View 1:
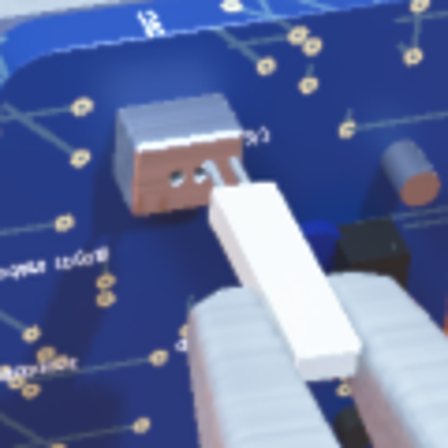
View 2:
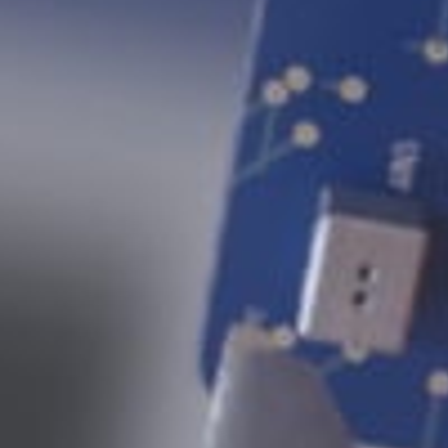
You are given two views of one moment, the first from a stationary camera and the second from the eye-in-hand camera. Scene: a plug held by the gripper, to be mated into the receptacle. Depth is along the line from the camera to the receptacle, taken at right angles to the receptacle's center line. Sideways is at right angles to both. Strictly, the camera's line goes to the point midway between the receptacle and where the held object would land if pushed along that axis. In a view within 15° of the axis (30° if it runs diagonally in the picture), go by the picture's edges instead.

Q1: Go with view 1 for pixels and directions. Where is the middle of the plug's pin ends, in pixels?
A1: (221, 162)
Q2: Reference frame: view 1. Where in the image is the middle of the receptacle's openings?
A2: (189, 175)
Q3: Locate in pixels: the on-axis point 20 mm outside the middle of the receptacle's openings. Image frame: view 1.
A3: (251, 296)
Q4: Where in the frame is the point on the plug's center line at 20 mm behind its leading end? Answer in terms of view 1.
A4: (286, 288)
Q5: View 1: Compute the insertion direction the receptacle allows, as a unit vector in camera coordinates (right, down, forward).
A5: [-0.25, -0.64, 0.72]
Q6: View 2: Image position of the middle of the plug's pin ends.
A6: (251, 326)
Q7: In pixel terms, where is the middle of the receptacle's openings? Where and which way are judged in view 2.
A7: (363, 287)
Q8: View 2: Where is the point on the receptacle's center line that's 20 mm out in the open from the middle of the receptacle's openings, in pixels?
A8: (362, 404)
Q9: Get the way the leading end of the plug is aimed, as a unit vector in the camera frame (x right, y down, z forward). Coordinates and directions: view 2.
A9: [0.06, -0.26, 0.96]
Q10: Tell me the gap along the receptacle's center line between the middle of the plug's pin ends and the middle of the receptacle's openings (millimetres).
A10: 10.1
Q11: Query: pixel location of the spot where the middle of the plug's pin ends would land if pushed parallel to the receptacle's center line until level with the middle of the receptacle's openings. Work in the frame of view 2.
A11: (258, 271)
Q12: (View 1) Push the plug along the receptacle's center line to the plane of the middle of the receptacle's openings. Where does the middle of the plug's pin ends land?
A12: (189, 103)
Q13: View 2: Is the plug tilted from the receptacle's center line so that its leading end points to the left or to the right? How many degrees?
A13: Unclear from this view: probably between 30° left and 5° right. I'd look again from closer, or from another side.
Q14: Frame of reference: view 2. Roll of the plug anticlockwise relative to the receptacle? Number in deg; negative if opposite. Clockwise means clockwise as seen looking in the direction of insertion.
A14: -3
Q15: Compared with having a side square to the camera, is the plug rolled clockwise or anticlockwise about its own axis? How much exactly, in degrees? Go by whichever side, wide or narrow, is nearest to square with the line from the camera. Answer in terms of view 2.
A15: Unclear from this view: probably between 17° clockwise and 11° anticlockwise. A closer look or another angle would help.
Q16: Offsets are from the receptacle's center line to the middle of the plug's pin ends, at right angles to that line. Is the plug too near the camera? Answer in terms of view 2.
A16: Yes
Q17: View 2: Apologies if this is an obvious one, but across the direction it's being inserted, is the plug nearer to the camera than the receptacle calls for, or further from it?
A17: nearer
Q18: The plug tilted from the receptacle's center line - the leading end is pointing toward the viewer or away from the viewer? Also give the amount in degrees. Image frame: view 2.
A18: Hard to tell from this view: somewhere between 8° toward and 27° away. A closer look or another angle would help.
